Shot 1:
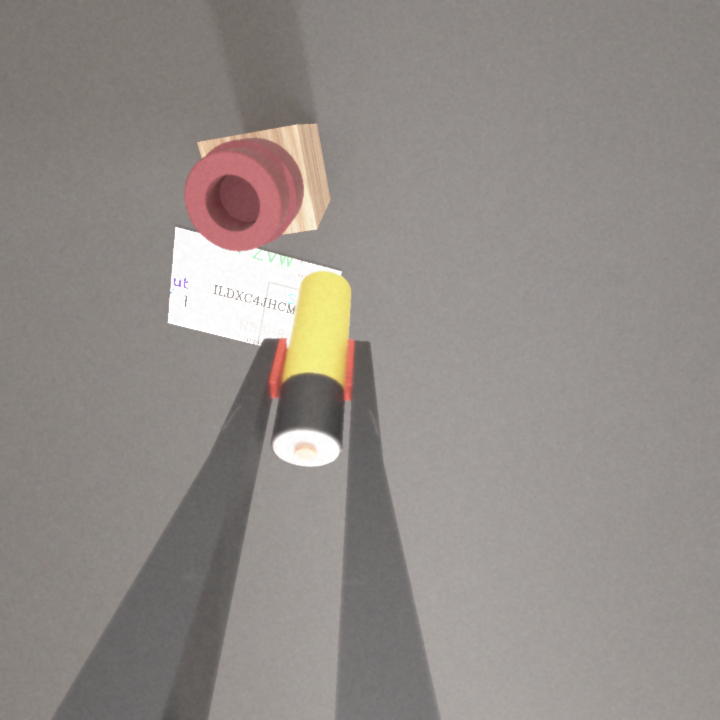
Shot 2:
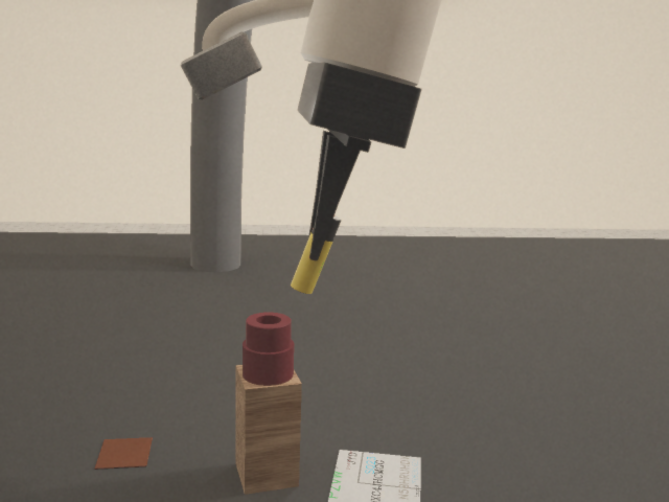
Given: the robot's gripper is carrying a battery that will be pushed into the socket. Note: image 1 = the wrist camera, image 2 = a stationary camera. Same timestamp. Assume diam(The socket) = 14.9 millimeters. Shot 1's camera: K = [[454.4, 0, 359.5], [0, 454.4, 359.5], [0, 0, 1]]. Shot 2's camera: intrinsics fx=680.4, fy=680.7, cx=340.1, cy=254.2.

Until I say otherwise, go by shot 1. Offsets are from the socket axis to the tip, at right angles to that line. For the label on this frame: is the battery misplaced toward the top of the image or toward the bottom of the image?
Bottom
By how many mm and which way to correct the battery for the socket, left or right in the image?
25 mm left
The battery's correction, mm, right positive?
-25 mm
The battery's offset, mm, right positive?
25 mm
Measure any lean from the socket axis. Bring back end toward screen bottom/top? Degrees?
Toward screen top, 20°
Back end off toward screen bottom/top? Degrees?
Toward screen bottom, 20°
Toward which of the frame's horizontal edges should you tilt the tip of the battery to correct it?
Toward the bottom edge
